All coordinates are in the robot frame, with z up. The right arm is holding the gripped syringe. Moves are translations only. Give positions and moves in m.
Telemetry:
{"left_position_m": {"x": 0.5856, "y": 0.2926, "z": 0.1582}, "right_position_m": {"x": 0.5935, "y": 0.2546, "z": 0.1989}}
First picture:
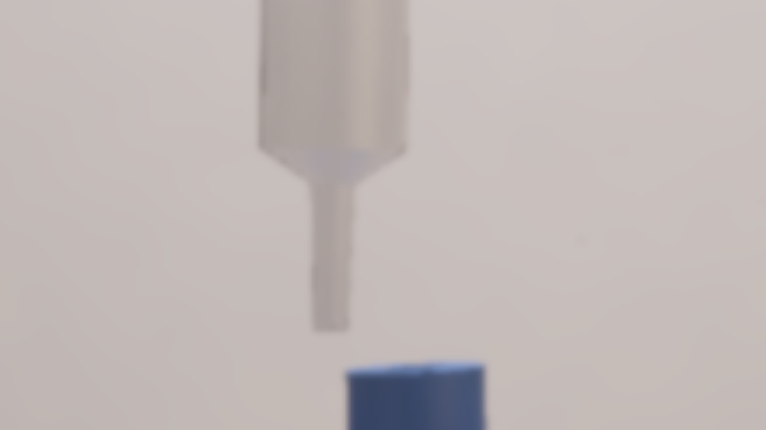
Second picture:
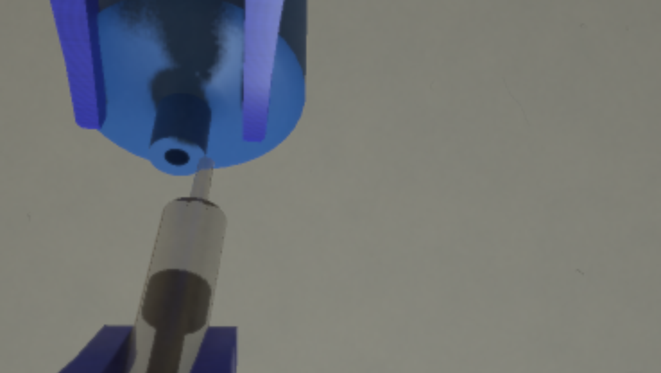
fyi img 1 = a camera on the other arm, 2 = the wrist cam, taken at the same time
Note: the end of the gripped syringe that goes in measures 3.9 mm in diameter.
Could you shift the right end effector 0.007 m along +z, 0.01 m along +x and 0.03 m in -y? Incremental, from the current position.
{"x": 0.0100, "y": -0.0300, "z": 0.0070}
